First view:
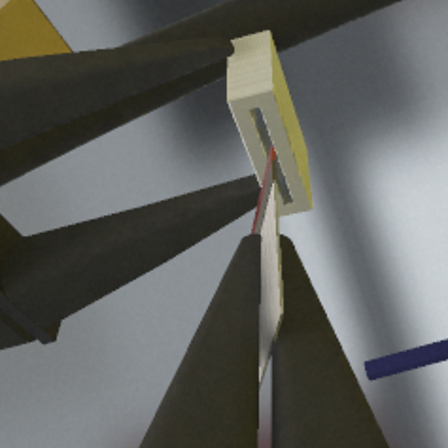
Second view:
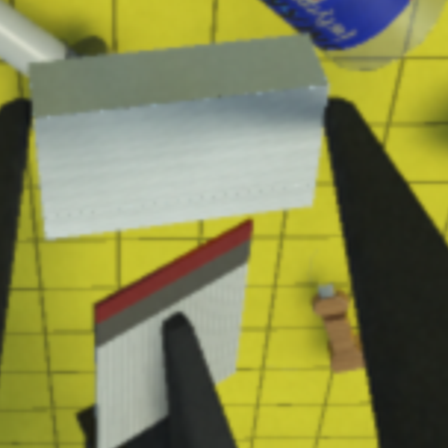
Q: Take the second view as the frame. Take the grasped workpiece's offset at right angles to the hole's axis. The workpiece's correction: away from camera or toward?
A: Away from the camera.
